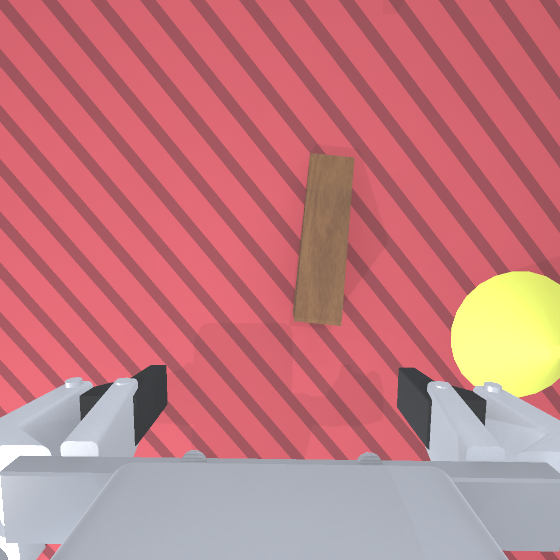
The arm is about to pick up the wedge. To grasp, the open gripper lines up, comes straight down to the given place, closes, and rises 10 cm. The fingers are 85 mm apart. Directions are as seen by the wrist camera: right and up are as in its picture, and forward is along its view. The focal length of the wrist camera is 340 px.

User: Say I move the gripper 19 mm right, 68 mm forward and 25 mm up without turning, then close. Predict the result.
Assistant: It's held firmly, and lifts cleanly.

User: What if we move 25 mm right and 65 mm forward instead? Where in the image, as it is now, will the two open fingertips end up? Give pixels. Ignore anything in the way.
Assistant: (249, 349) and (401, 350)

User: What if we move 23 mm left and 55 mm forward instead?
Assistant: (158, 353) and (318, 354)

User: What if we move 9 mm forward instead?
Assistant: (174, 378) and (389, 380)
